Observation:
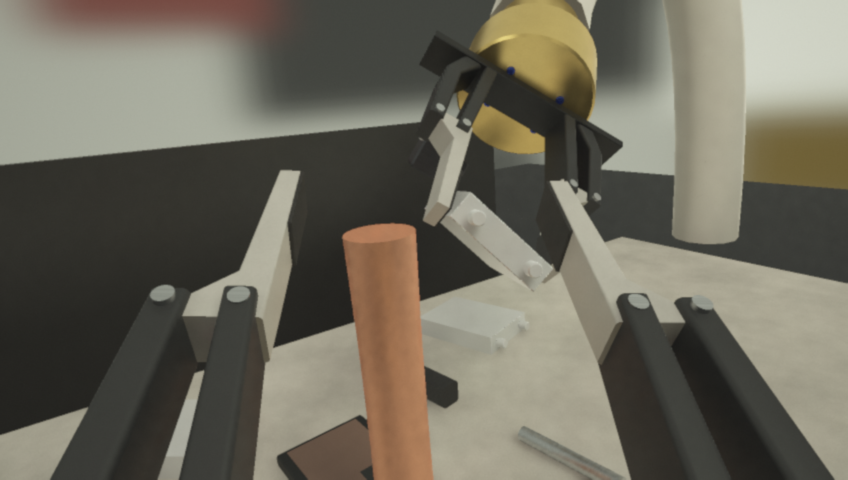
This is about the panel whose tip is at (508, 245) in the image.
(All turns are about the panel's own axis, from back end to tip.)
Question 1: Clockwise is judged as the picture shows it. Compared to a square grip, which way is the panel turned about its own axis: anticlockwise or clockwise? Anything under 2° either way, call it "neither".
Clockwise

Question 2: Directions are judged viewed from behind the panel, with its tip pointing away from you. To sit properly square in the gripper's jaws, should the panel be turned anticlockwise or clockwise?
Clockwise

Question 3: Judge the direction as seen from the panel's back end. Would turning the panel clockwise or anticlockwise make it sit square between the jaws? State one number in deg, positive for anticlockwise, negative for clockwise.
-14
